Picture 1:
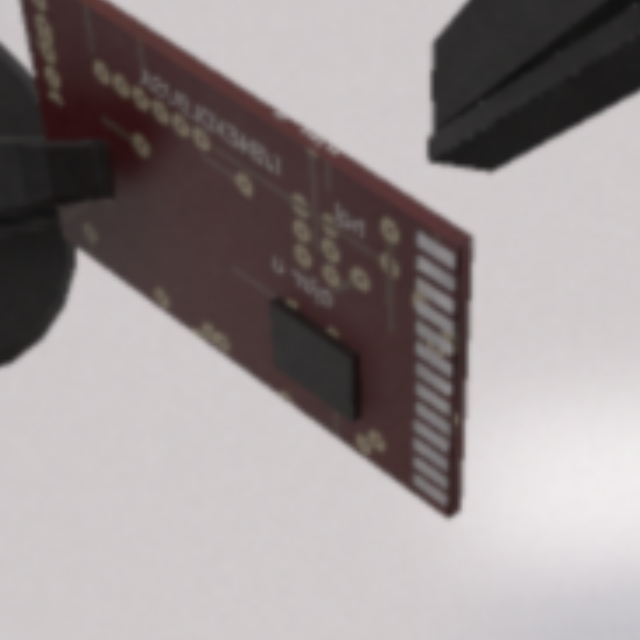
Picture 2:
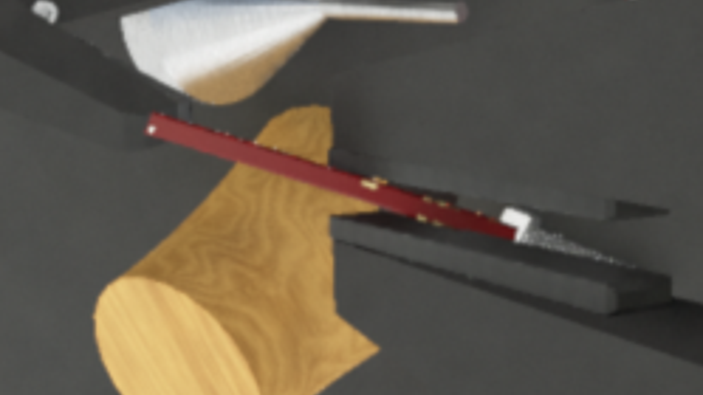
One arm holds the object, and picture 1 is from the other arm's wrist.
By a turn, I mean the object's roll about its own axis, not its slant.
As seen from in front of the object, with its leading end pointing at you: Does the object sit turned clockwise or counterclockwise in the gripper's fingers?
Counterclockwise
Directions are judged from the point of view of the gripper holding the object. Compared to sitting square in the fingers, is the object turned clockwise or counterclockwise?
Clockwise
